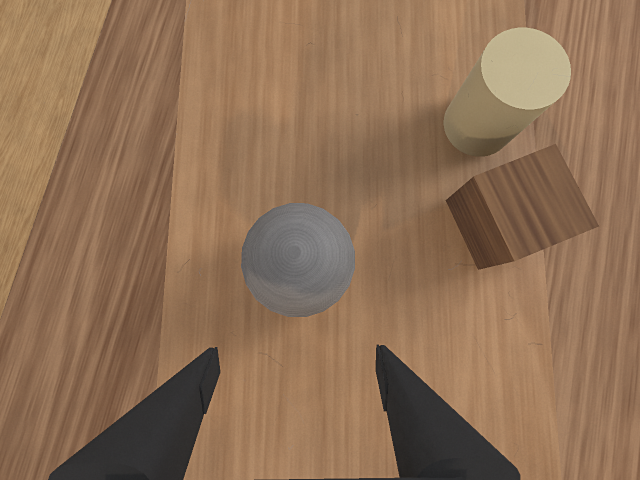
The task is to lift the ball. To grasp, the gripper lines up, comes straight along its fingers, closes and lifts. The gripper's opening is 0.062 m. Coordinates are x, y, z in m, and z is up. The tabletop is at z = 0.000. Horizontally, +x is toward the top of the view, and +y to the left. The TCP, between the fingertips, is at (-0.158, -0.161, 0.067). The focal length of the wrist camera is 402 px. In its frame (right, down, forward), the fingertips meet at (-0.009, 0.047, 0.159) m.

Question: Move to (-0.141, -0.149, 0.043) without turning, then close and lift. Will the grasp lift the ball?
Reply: No
